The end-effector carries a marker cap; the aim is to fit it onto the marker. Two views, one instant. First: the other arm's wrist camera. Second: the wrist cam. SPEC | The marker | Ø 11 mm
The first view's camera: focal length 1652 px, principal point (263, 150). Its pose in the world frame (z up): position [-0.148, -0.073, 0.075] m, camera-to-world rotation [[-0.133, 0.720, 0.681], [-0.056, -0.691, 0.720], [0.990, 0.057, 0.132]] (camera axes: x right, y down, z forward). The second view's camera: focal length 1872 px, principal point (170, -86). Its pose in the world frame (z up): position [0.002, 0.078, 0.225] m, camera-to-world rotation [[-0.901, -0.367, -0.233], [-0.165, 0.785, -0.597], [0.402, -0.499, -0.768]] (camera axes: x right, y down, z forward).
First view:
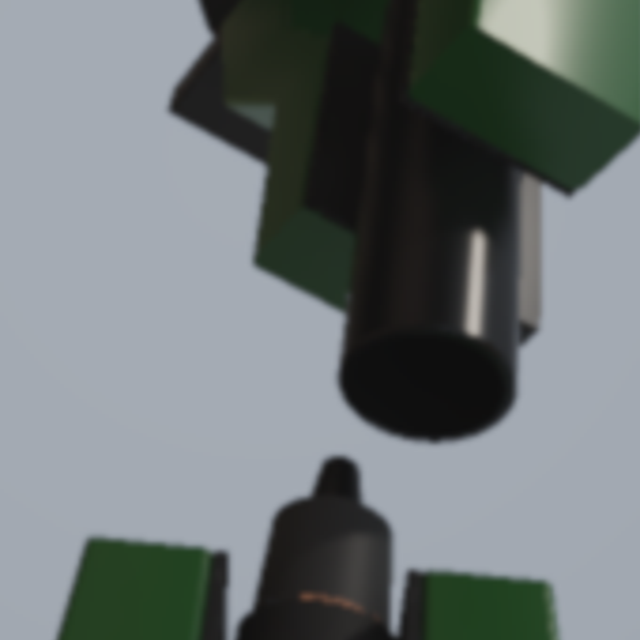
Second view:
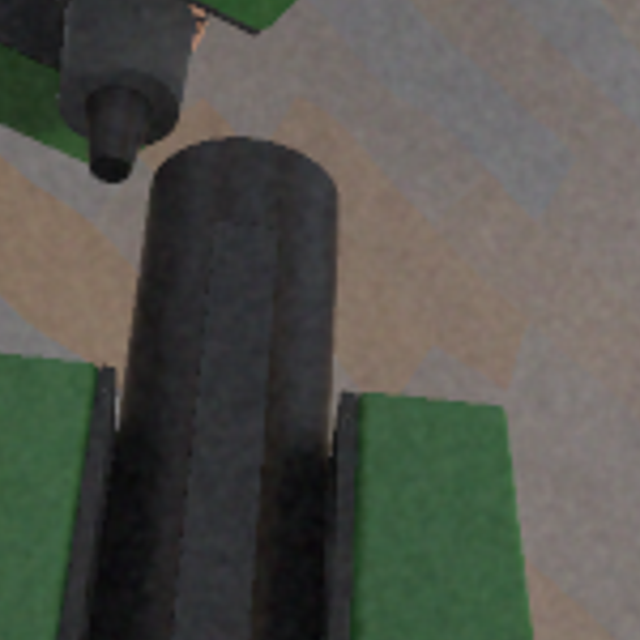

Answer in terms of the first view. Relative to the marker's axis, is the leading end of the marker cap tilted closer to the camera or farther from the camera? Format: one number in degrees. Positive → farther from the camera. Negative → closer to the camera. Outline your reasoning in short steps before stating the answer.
Leading end at (426, 387)
30 mm back along its center line: (444, 144)
If it were straight, that would be at (447, 141)
The difference has a component of 3.9 px farther from the camera
At about 7.94 px/mm, that's 3.9 / 7.94 = 0.5 mm
Its back end leans asin(0.5 / 30) = 1° that way, so its leading end points closer to the camera
=> -1
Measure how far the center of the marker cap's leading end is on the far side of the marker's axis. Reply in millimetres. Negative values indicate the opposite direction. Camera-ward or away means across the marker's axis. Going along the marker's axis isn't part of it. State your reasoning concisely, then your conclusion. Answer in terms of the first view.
The first view: leading end at (426, 387), marker at (340, 467)
The second view: leading end at (244, 197), marker at (110, 170)
Let g be the gap along the axis, d the offset away from the first view's camera, and s the offset to the right in the first view
s ≈ 6.3 mm
In the first view it looks 7.2 mm out along the axis: 0.8 g - 0.6 d + 0.02 s = 7.2
In the second view it looks 10.5 mm across the axis (right is positive): -0.9 d + 0.43 s = 10.5
Solving: g = 2.4 mm, d = -8.7 mm
=> -8.7
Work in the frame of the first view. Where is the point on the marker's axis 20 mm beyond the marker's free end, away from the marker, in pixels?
(363, 292)
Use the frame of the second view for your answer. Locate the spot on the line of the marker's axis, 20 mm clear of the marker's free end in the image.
(79, 390)
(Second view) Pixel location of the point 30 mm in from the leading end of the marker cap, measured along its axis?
(211, 560)
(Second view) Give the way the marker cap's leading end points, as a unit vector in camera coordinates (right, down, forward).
[0.10, -0.67, 0.74]
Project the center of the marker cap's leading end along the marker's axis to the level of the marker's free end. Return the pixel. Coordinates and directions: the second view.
(246, 172)
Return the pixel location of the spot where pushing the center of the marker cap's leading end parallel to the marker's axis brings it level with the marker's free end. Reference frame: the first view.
(424, 411)
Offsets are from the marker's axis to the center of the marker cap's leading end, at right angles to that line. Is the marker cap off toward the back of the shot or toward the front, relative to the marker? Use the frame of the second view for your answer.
Toward the front
